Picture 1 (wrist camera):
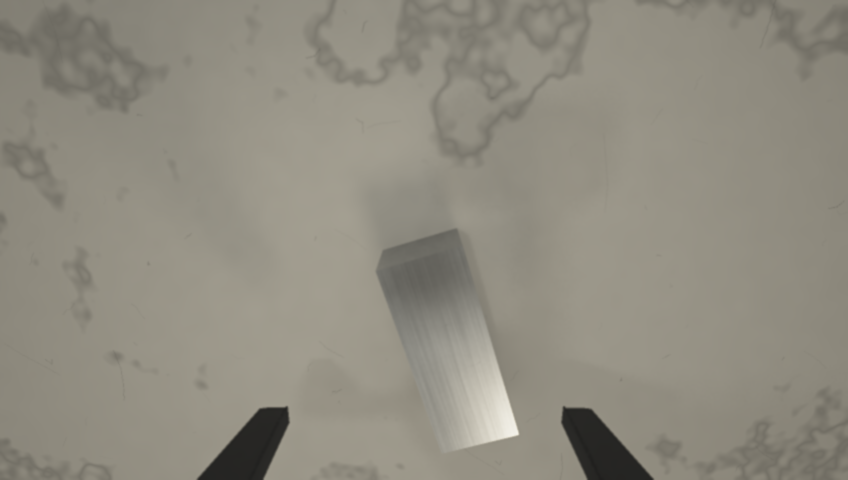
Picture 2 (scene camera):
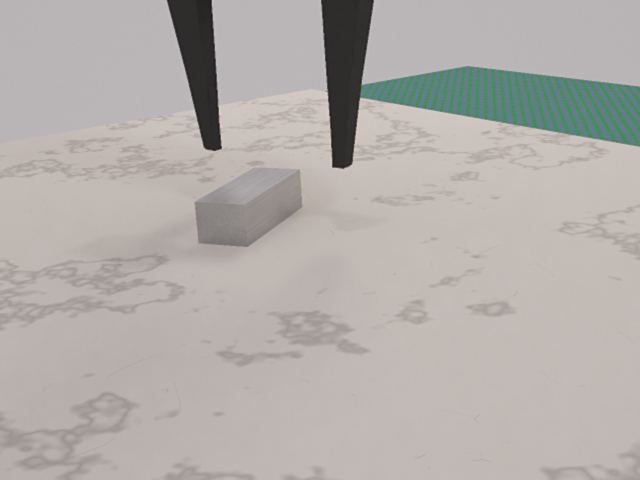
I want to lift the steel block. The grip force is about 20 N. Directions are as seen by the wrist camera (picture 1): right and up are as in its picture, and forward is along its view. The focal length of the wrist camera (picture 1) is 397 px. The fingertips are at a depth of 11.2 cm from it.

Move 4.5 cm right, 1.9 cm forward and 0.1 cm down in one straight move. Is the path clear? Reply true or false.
false

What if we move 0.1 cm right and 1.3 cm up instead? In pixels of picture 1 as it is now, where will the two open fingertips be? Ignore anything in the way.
[290, 367] and [563, 367]

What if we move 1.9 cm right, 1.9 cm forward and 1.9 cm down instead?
[366, 447] and [599, 447]
